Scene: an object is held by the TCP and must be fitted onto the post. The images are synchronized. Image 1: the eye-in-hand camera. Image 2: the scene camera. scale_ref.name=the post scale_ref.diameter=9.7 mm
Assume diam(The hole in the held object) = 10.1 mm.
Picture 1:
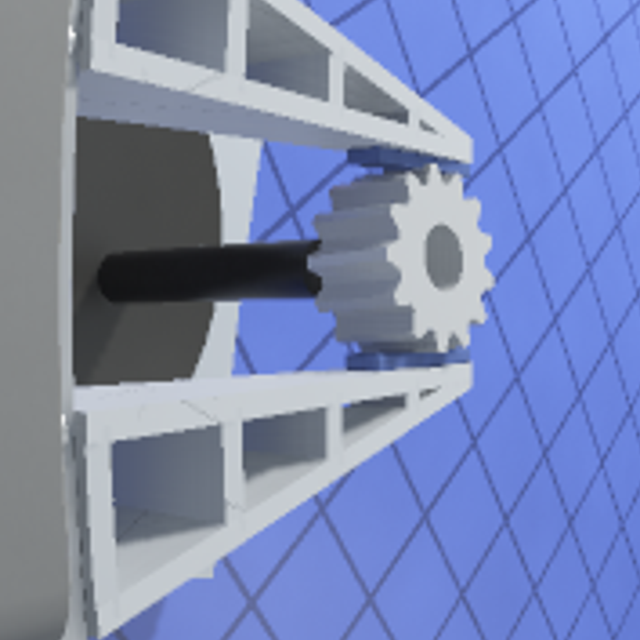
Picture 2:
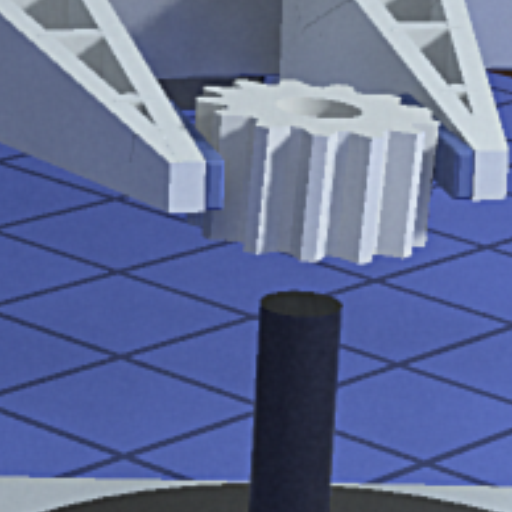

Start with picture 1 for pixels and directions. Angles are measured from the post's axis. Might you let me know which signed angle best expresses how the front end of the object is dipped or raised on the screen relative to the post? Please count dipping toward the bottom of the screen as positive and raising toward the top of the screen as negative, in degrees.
+3°
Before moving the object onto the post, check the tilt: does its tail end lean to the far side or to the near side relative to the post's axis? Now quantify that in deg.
Near side, 1°
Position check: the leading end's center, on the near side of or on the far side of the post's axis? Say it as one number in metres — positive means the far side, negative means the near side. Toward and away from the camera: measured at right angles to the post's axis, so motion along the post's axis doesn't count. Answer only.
0.0001
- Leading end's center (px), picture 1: (366, 266)
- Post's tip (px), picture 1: (321, 268)
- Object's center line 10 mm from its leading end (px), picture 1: (418, 260)
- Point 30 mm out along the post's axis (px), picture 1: (481, 261)
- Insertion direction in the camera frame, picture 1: [-0.90, 0.02, 0.44]
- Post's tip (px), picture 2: (301, 303)
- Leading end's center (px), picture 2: (306, 229)
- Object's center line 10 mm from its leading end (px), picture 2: (314, 146)
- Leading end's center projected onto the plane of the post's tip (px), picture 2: (301, 303)
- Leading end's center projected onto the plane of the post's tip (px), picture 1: (321, 268)
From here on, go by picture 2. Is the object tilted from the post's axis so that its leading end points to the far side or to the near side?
Near side
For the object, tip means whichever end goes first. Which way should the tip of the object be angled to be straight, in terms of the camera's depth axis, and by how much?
Away from the camera, 2°
